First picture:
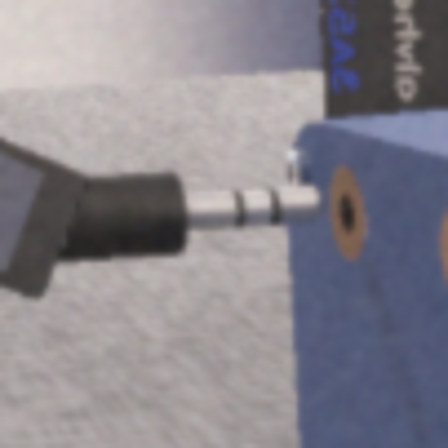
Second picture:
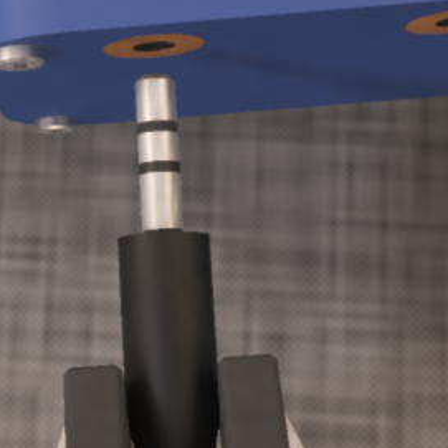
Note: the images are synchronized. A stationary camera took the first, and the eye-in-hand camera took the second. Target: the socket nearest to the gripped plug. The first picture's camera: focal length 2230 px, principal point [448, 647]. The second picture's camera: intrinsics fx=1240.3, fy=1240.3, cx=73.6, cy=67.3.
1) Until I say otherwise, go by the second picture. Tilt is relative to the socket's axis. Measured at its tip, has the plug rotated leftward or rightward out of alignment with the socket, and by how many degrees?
Rightward, 2°

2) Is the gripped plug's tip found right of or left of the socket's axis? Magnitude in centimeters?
left, 0.02 cm

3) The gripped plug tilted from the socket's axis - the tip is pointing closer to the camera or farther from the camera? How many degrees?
farther, 2 deg

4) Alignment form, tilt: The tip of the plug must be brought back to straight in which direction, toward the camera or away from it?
The tip must be brought back 2° toward the camera.

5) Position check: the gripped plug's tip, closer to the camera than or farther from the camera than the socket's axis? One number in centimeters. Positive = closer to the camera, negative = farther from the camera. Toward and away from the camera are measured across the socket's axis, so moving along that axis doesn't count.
0.11
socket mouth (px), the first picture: [347, 213]
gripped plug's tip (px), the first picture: [317, 205]
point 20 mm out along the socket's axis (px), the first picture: [149, 233]
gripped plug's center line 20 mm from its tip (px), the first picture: [114, 217]
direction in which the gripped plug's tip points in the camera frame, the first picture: [0.92, -0.13, 0.37]
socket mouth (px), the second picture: [153, 46]
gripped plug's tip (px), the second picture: [154, 76]
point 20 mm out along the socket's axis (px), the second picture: [172, 272]
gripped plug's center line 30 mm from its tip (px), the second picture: [174, 431]
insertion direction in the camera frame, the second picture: [-0.07, -0.98, 0.21]
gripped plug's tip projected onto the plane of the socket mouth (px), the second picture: [151, 43]
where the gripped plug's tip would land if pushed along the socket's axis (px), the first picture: [346, 202]

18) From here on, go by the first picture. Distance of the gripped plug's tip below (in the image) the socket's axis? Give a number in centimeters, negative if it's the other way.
-0.11

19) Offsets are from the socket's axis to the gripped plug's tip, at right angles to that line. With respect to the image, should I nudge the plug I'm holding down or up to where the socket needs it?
down

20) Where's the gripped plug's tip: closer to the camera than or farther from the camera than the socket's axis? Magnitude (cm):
0.00 cm
